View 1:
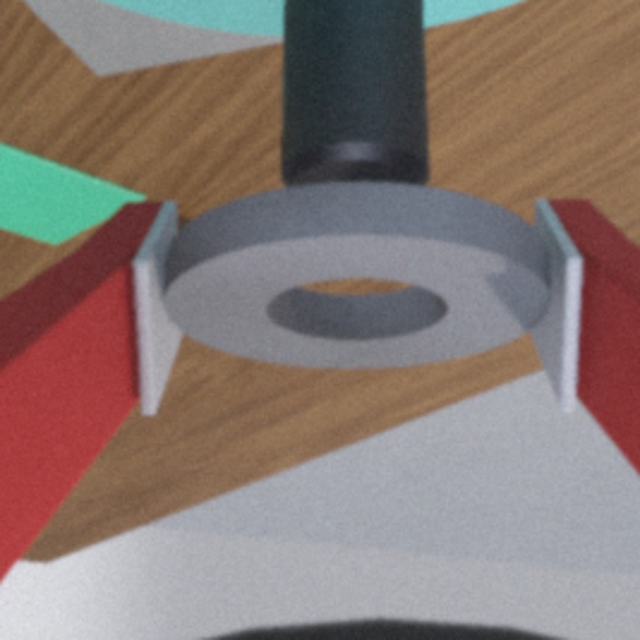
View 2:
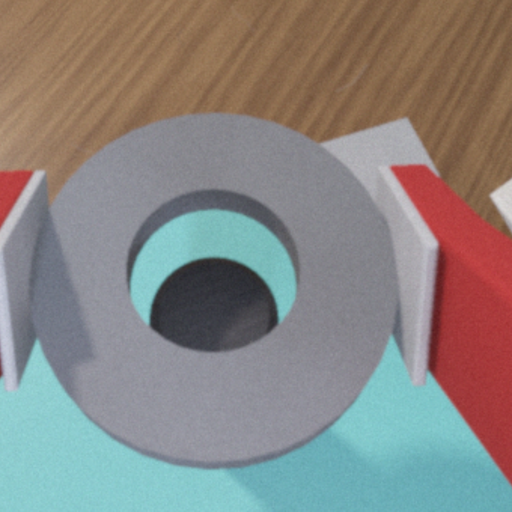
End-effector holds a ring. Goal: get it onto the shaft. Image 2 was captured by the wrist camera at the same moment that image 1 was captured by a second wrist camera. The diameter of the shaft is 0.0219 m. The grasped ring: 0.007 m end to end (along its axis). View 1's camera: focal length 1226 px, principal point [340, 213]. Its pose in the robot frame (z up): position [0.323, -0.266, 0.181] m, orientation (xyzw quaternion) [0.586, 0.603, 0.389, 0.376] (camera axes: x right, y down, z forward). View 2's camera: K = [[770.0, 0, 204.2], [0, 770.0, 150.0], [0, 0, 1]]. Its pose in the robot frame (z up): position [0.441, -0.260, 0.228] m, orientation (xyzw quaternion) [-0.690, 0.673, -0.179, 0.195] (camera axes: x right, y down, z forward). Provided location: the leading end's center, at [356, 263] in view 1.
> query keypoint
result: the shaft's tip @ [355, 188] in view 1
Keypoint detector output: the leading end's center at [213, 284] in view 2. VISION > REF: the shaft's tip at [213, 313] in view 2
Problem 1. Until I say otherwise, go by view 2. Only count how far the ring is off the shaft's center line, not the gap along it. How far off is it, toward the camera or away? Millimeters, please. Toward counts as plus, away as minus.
-0.9 mm

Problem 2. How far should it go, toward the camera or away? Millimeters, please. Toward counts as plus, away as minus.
+0.9 mm
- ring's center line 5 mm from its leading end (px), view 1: [356, 296]
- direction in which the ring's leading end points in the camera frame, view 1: [0.00, -0.91, 0.41]
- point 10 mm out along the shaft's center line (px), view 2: [213, 292]
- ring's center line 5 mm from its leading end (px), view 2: [213, 271]
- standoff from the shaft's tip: 11.4 mm
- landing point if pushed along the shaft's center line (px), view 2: [213, 308]
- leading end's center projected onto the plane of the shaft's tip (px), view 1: [355, 190]

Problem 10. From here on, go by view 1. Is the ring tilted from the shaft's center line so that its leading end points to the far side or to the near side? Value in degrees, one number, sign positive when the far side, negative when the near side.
0

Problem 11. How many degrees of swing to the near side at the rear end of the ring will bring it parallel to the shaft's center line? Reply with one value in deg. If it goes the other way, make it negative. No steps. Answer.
0
